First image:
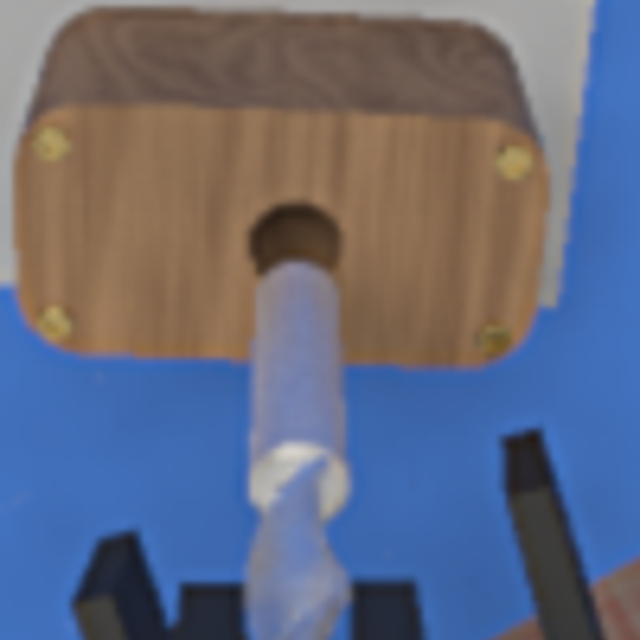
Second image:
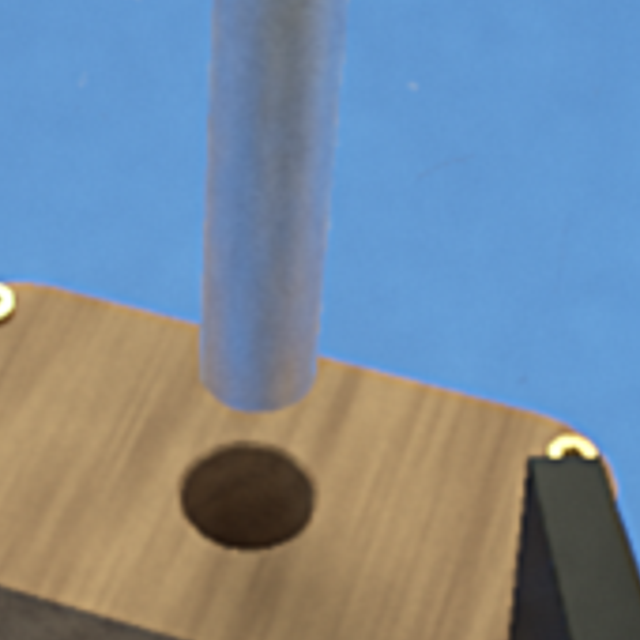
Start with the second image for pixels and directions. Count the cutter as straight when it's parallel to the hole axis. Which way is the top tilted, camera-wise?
Away from the camera.

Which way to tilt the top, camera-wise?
Toward the camera.

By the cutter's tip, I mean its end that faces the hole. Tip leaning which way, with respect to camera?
Toward the camera.
